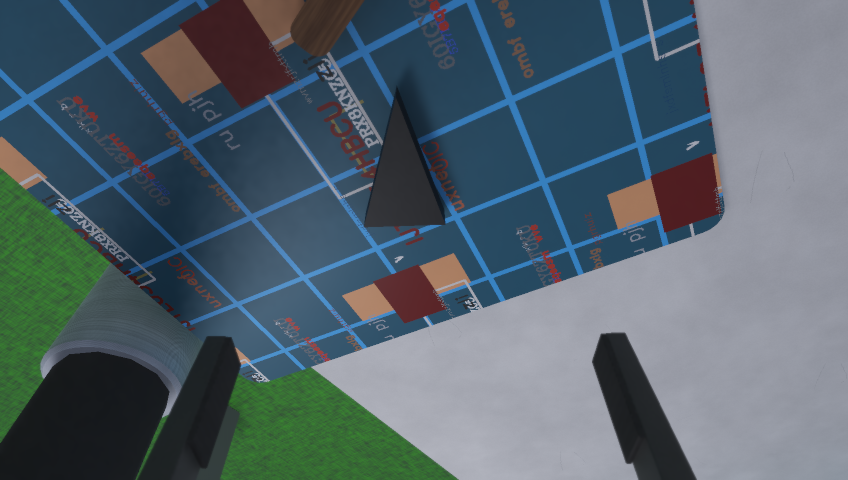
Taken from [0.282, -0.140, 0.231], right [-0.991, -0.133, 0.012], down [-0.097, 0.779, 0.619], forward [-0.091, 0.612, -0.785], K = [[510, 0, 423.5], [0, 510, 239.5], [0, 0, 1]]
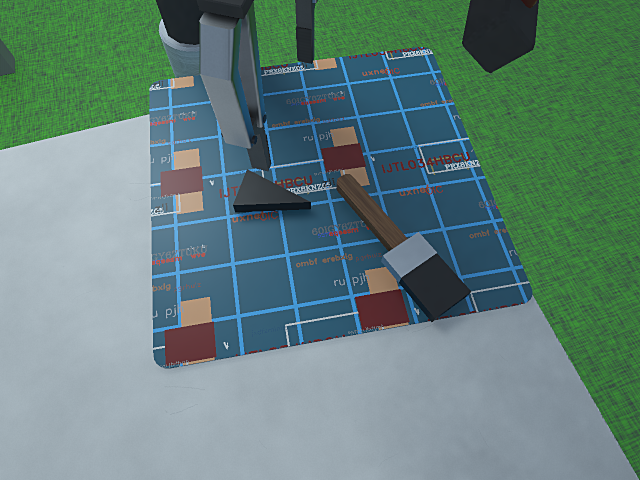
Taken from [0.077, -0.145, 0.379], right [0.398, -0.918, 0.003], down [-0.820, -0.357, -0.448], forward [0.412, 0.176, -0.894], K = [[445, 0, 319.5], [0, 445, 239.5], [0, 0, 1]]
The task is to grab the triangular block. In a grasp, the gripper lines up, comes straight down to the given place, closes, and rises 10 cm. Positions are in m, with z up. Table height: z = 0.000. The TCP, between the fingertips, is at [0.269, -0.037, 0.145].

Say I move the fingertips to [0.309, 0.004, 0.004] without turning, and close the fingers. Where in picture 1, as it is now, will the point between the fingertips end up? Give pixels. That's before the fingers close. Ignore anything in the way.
[330, 178]

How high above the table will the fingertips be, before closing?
0.004 m

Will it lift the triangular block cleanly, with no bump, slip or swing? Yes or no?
No

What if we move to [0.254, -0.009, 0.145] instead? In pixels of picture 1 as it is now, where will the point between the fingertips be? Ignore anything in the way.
[455, 412]

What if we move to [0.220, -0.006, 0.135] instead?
[556, 398]
